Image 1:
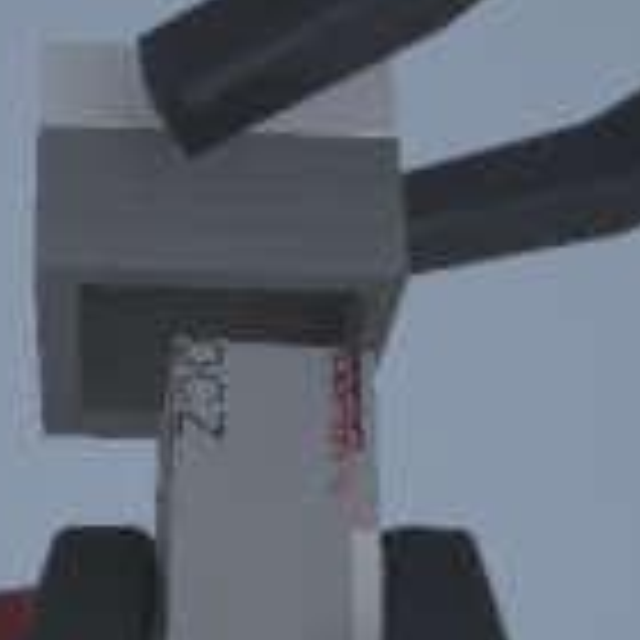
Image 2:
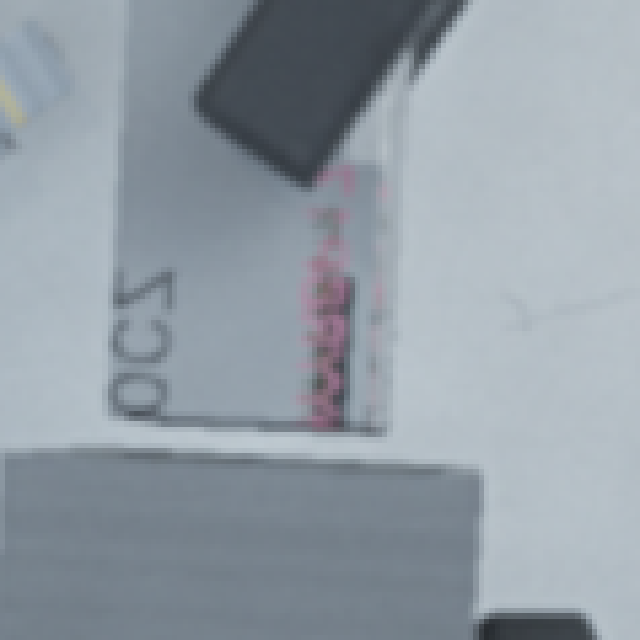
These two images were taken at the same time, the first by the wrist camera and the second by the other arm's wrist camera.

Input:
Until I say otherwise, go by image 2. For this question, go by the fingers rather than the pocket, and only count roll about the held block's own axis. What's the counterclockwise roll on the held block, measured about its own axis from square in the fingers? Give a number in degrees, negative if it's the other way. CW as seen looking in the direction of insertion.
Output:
-8.7
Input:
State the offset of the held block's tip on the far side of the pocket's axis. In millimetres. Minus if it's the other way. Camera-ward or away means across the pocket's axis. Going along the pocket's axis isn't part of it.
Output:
-4.8
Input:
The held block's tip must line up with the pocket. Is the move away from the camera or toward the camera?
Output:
Away
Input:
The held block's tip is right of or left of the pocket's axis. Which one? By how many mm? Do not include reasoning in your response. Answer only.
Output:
Left, 0.8 mm
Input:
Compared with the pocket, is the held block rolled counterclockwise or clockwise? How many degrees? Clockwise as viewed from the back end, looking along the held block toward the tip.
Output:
Clockwise, 2.8 deg
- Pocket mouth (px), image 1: (209, 363)
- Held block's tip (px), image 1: (261, 388)
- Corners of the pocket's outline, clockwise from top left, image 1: (77, 290), (359, 298), (321, 425), (79, 420)
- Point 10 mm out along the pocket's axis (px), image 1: (211, 460)
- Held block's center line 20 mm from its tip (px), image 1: (260, 589)
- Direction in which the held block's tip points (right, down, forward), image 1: [0.01, -0.91, 0.41]
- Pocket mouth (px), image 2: (263, 459)
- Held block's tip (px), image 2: (254, 427)
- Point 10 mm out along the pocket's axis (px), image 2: (271, 324)
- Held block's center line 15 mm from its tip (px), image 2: (266, 217)
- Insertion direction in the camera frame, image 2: [-0.05, 1.00, 0.07]
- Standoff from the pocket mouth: 2.4 mm
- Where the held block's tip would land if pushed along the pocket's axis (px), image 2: (252, 461)
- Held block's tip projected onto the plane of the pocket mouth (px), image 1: (260, 366)
